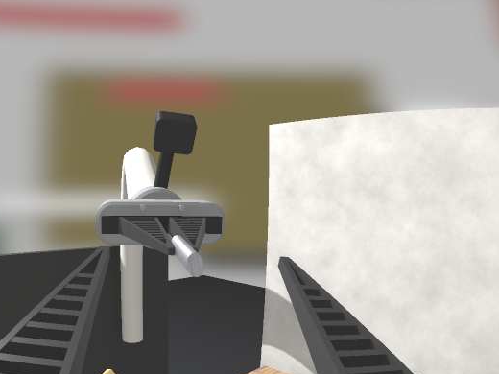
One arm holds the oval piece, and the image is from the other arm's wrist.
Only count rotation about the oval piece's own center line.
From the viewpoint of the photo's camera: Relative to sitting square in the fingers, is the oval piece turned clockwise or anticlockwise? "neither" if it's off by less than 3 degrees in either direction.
anticlockwise
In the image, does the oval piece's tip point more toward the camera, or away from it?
toward
